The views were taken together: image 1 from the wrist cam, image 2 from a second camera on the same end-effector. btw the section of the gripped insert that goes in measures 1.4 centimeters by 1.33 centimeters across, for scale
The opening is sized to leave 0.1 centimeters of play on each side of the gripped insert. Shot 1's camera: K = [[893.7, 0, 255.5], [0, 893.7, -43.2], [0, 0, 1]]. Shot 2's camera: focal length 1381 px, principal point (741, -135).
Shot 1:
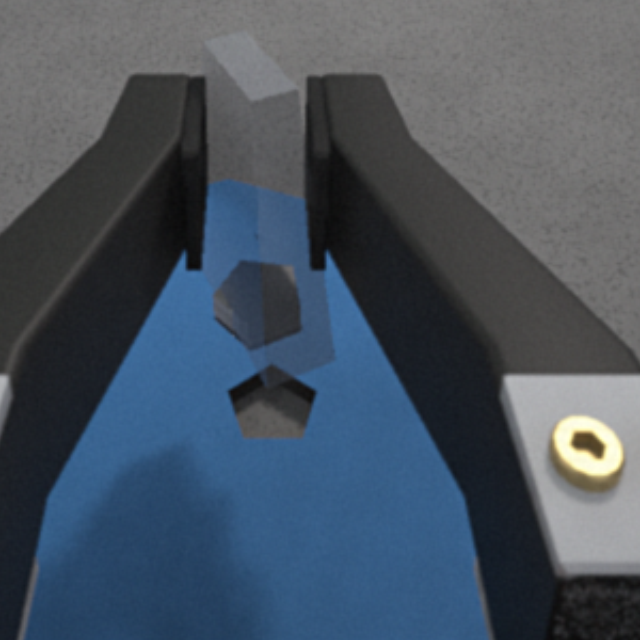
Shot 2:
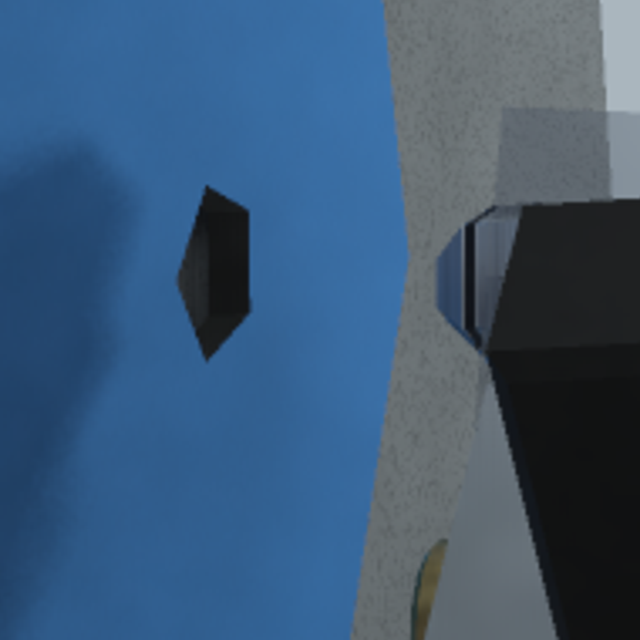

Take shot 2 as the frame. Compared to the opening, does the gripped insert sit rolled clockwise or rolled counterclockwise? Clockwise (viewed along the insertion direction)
counterclockwise

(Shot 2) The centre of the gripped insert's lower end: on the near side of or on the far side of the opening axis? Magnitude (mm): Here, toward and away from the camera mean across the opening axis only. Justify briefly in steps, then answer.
Shot 2: tip at (446, 285), opening at (218, 269)
Shot 1: tip at (261, 330), opening at (272, 403)
Let g be the gap along the axis, d the offset away from shot 2's camera, and s the offset downward in shot 2
s ≈ 2.7 mm
In shot 2 it looks 19.5 mm out along the axis: 0.91 g + 0.42 d = 19.5
In shot 1 it looks -1.9 mm across the axis (right is positive): 0.64 d + 0.76 s = -1.9
Solving: g = 24.3 mm, d = -6.2 mm
So: 6.2 mm to the near side

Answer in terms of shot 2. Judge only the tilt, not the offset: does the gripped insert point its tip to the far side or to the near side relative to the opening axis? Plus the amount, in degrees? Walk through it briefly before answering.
Tip at (446, 285)
10 mm back along its center line: (553, 275)
If it were straight, that would be at (554, 278)
The difference has a component of 0.7 px to the near side
At about 2.42 px/mm, that's 0.7 / 2.42 = 0.3 mm
Its rear end leans asin(0.3 / 10) = 2° that way, so its tip points to the far side
So: 2° to the far side

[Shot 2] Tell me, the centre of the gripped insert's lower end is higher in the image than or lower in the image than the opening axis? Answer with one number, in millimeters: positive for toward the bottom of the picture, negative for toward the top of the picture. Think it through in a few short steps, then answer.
Tip at (446, 285), opening at (218, 269)
Gap along the axis ≈ 24.4 mm
Pushed straight in, it lands at (187, 301)
Its miss has a component of 29.5 px toward the bottom of the picture
Scale that way ≈ 11.0 px/mm
Offset = 29.5 / 11.0 = 2.7 mm
So: 2.7

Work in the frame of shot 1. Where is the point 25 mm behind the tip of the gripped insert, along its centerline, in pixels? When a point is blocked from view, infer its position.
(255, 207)

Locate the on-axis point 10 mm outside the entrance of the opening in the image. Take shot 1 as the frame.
(272, 363)

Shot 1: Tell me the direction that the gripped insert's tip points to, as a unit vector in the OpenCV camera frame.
[0.04, 0.91, 0.41]

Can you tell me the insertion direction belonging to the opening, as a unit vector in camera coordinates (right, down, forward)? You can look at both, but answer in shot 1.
[0.00, 0.91, 0.41]

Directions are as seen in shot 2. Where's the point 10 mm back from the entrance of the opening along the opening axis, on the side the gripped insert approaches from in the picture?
(318, 263)

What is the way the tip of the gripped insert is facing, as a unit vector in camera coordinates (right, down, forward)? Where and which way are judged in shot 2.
[-0.99, 0.11, 0.09]

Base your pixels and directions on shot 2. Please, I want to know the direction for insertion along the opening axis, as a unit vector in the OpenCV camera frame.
[-0.99, 0.08, 0.07]

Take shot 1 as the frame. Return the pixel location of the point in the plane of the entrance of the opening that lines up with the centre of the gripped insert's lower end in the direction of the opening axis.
(260, 435)
